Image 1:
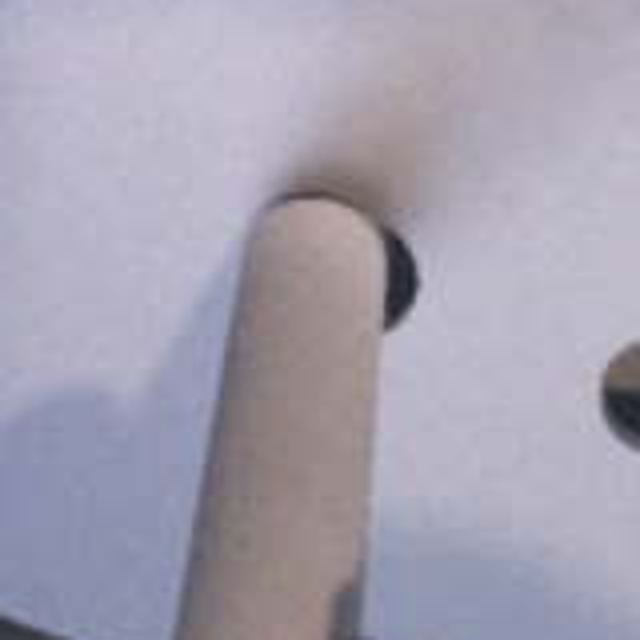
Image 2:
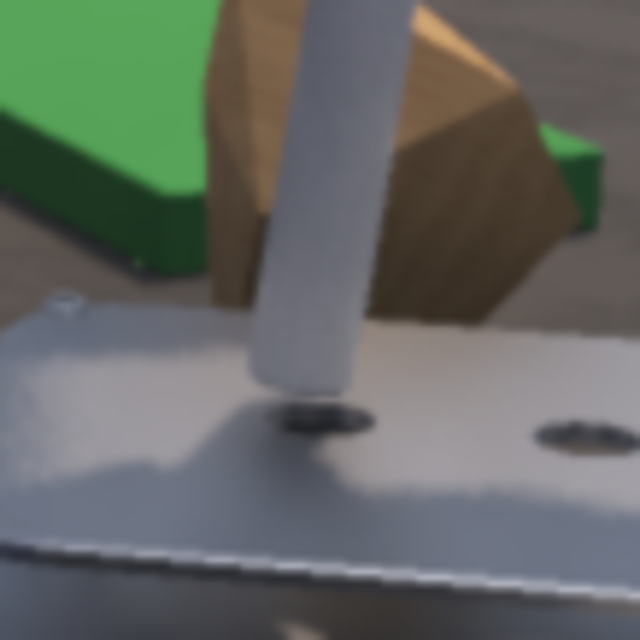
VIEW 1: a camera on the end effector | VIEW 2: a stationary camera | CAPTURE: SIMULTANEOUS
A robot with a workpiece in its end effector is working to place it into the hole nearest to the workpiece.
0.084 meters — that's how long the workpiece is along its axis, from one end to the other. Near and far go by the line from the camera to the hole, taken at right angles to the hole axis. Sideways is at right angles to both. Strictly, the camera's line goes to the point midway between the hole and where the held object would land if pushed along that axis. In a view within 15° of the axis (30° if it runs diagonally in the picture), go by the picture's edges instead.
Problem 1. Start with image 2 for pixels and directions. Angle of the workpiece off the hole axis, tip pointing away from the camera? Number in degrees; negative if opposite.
-5

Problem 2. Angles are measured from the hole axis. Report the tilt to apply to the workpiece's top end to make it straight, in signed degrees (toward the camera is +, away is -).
+5°

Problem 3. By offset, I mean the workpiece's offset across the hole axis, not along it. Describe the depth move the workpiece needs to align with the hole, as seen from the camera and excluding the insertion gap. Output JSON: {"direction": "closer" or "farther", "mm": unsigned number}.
{"direction": "closer", "mm": 2.1}

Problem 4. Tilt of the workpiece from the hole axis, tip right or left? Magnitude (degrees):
7 degrees left

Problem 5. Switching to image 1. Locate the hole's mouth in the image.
(347, 276)

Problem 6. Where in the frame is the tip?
(315, 260)

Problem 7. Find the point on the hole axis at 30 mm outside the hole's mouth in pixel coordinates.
(265, 495)

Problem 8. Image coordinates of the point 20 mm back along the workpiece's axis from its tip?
(299, 388)

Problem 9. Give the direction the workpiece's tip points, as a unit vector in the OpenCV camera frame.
[0.00, -0.48, 0.88]

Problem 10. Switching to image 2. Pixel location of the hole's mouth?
(321, 418)

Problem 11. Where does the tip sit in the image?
(297, 385)

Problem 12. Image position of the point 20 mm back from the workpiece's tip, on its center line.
(330, 186)

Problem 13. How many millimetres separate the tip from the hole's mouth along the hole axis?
2.6 mm

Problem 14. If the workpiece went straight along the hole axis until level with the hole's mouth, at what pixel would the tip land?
(295, 410)

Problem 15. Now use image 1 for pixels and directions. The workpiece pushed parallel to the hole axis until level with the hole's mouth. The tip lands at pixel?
(321, 243)
